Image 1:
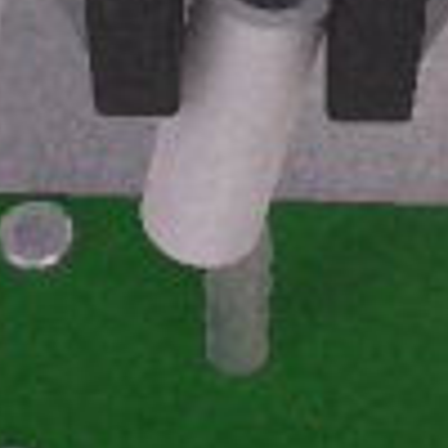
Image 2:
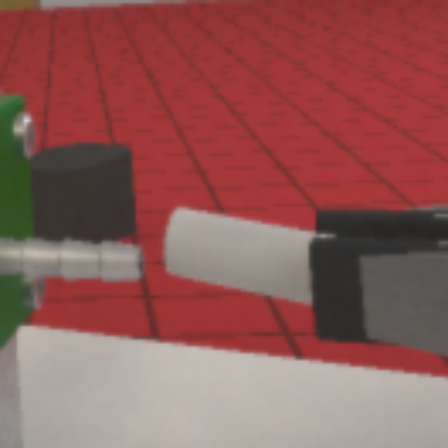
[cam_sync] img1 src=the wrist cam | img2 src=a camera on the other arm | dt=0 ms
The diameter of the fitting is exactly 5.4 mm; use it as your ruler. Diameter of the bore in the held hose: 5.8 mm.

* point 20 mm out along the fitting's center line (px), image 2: [292, 269]
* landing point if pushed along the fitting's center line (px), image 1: [201, 246]
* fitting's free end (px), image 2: [141, 262]
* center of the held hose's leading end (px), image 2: [174, 240]
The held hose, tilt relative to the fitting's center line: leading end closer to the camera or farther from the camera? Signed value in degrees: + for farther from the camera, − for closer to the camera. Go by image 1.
-6.3
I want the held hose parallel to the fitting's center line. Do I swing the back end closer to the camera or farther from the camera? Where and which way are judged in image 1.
closer
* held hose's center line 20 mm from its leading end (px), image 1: [249, 42]
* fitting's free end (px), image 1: [238, 218]
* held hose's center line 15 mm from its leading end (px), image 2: [283, 262]
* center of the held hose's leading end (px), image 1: [200, 218]
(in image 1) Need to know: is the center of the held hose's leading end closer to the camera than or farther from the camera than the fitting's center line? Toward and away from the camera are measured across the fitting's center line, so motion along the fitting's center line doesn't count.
closer
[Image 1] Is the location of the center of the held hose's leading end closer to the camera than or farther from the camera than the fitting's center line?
closer
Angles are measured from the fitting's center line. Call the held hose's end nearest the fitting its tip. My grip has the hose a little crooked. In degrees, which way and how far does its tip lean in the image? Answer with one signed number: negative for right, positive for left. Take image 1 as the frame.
9.8°
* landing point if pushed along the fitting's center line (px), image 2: [143, 239]
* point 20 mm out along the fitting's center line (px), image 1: [240, 72]
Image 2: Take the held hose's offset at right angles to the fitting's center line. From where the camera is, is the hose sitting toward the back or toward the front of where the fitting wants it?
back
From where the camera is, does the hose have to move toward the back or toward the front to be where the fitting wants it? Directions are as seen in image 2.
front
